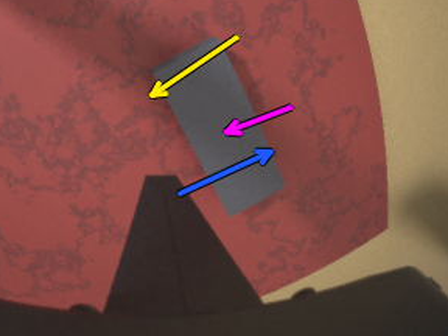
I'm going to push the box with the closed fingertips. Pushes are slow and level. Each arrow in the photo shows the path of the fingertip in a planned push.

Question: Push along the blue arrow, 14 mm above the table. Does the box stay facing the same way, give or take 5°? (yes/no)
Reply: no
